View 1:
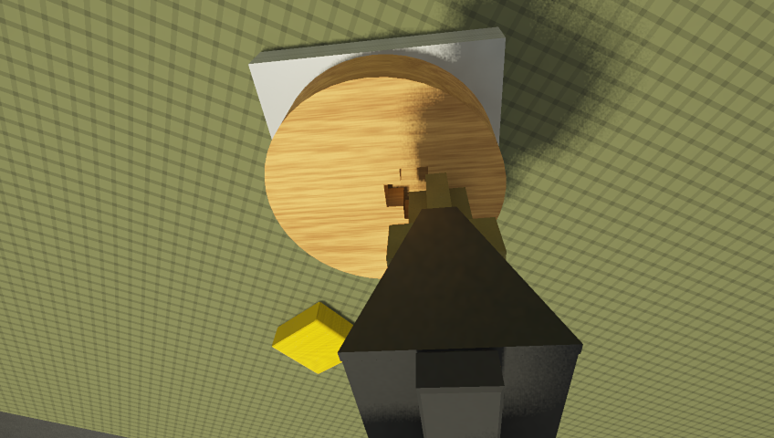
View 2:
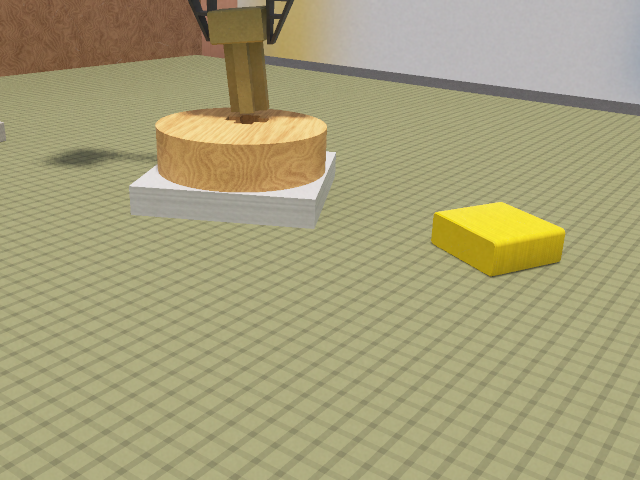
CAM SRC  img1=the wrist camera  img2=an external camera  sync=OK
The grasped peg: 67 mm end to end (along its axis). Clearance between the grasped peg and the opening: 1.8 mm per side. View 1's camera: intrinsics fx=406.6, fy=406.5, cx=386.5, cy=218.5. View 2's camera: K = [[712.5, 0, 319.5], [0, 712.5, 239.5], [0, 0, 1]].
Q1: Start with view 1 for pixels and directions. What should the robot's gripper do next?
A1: Tilt the grasped peg's back end 6.2° further from the camera, pivoting on its tip. Shift the grasped peg 9.9 mm to the left. Then push it straight in.

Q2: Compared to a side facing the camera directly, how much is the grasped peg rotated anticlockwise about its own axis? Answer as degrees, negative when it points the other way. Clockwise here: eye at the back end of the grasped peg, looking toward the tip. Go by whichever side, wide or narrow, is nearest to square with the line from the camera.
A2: -1.8
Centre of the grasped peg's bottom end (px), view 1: (437, 198)
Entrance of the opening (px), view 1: (415, 194)
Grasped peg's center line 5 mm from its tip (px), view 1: (438, 203)
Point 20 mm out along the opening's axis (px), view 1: (415, 220)
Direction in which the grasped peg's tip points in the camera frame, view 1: [0.06, -0.53, 0.85]
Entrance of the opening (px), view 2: (247, 119)
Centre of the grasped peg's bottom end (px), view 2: (250, 110)
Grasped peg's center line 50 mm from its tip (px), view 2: (242, 34)
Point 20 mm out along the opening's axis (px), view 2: (247, 89)
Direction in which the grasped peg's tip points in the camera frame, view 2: [0.07, 0.94, 0.35]
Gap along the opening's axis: 4.5 mm
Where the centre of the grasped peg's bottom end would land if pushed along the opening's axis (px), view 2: (250, 116)
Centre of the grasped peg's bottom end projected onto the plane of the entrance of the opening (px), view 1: (437, 192)

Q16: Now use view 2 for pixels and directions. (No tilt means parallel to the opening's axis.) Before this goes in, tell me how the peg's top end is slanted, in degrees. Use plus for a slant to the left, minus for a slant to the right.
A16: +6.0°

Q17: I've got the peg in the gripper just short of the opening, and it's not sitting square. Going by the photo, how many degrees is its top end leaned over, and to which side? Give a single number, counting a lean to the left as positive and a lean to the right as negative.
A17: 6.0°
